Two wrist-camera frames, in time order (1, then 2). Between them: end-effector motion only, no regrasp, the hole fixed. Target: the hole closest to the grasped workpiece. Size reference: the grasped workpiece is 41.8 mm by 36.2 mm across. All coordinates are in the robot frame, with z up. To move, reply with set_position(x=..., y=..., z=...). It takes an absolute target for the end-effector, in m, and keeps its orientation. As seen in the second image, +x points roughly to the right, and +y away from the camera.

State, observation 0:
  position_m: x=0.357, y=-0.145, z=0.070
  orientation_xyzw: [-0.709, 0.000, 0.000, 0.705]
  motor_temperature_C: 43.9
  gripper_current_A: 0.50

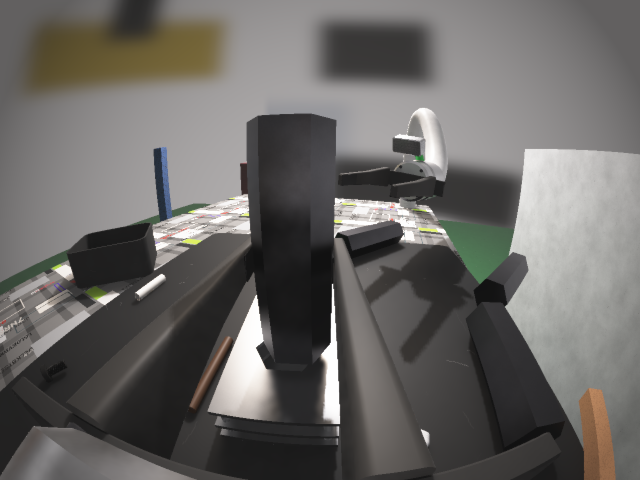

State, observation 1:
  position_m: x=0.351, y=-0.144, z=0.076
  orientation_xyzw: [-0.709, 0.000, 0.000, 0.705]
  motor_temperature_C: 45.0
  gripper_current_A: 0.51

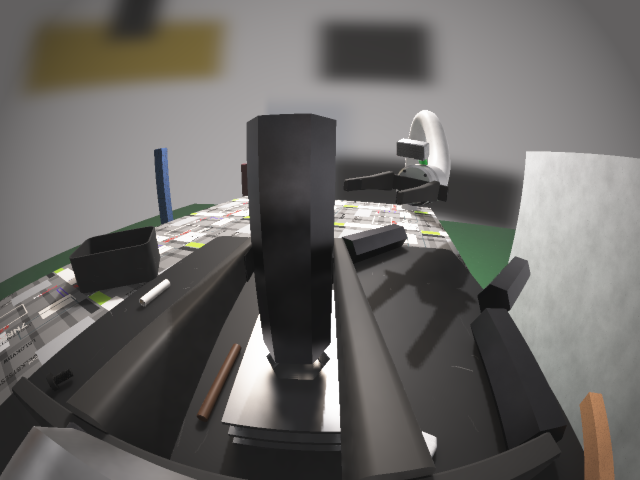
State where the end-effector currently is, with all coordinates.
x=0.351, y=-0.144, z=0.076
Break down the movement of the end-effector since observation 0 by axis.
x=-0.006, y=0.001, z=0.006
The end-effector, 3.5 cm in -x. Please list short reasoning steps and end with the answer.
Now at x=0.351, y=-0.144, z=0.076
Move by x=-0.035, y=0.000, z=0.000
x: 0.351 - 0.035 = 0.316
y: -0.144 + 0.000 = -0.144
z: 0.076 + 0.000 = 0.076
Final answer: set_position(x=0.316, y=-0.144, z=0.076)
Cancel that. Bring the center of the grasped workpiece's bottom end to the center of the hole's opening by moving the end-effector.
set_position(x=0.351, y=-0.144, z=0.063)
